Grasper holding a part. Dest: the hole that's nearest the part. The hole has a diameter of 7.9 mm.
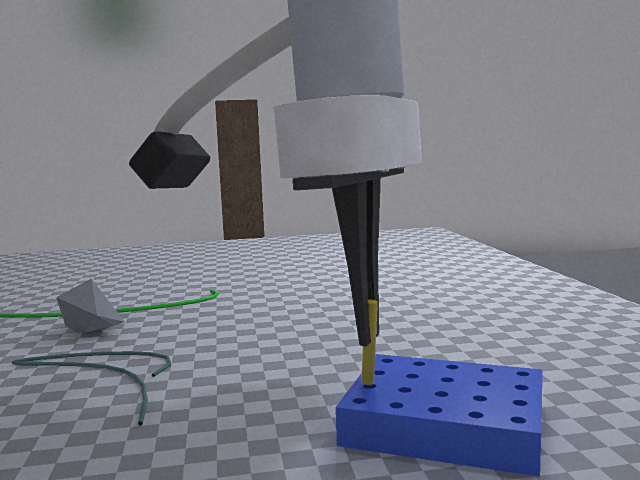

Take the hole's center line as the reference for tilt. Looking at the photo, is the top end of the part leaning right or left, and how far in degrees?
Right, 3°
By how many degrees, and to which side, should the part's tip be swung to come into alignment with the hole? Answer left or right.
3 degrees, right
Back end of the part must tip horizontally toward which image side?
Left
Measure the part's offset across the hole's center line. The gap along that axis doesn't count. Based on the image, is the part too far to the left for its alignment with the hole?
Yes
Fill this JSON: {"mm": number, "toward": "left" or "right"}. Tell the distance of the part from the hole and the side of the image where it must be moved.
{"mm": 1.1, "toward": "right"}
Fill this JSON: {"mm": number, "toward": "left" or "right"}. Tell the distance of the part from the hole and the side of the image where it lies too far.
{"mm": 1.1, "toward": "left"}
